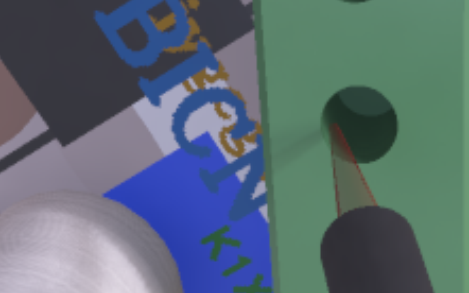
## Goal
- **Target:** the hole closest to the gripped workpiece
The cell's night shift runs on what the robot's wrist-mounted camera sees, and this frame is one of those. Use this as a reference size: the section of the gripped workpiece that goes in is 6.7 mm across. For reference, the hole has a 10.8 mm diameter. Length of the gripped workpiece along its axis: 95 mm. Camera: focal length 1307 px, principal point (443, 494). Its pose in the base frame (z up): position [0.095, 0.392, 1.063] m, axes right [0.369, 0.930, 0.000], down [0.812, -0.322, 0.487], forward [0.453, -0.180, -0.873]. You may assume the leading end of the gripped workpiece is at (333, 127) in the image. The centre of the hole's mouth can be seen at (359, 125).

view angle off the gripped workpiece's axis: 30°
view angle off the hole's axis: 14°
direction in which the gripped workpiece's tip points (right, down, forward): [-0.20, -0.69, 0.69]
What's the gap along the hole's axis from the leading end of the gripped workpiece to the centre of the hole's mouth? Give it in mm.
Can't tell exactly from nearly end-on: probably 0 to 14 mm. A look from the side would settle it.
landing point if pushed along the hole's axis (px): (333, 127)
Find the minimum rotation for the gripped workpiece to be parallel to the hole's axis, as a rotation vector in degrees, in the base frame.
[5, -19, 0]
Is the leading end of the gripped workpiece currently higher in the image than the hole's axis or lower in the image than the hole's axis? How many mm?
0 mm
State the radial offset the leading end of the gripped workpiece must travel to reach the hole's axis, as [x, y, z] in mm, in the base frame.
[1.1, 3.4, 0.0]
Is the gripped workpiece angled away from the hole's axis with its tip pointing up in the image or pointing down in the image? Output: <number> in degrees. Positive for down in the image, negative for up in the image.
-15
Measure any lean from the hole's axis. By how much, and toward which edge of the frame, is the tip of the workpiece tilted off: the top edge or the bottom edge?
15° toward the top edge
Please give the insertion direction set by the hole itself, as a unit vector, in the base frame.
[0.00, 0.00, -1.00]
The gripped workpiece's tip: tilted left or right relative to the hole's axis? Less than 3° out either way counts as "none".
left
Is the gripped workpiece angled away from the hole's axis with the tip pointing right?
no
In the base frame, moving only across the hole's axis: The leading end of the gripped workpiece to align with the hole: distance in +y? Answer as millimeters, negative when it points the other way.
3
